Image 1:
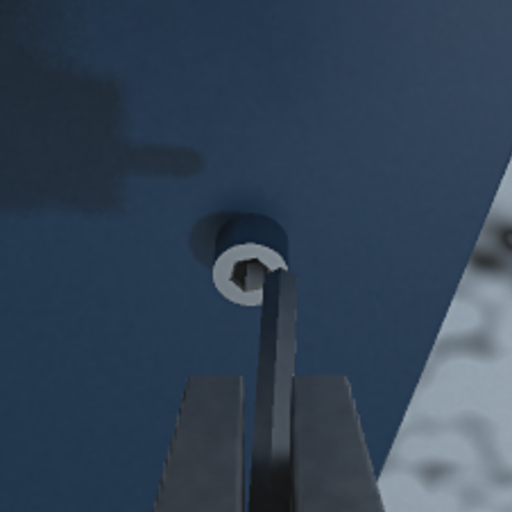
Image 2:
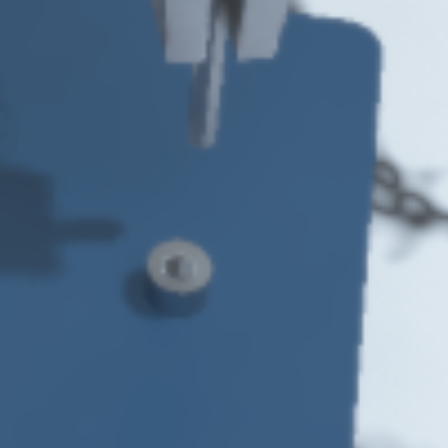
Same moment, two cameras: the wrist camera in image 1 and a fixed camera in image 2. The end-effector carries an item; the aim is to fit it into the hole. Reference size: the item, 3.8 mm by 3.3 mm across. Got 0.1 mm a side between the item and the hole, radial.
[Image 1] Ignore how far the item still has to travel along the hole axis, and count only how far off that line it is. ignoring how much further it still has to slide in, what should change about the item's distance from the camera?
make it farther

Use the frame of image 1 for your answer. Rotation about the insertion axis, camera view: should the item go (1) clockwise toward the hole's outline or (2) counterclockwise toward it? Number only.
1

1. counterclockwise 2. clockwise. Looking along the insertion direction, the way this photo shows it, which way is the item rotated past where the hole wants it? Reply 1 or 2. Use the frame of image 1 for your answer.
1

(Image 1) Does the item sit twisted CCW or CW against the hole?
It sits twisted 16° CCW.

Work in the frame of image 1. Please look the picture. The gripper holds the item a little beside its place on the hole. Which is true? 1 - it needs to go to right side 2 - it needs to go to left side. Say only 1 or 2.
2

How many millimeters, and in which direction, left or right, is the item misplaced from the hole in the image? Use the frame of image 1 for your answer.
3.1 mm, right
